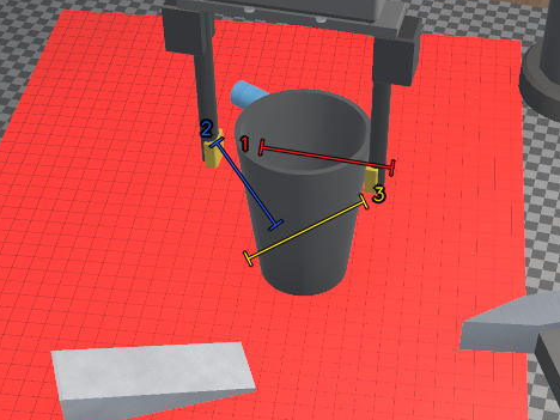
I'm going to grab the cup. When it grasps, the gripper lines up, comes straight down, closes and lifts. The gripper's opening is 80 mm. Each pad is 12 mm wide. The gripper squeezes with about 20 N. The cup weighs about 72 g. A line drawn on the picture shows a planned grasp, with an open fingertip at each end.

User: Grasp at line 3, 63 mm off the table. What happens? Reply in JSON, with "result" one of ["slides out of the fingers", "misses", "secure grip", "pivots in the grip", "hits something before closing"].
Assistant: {"result": "hits something before closing"}
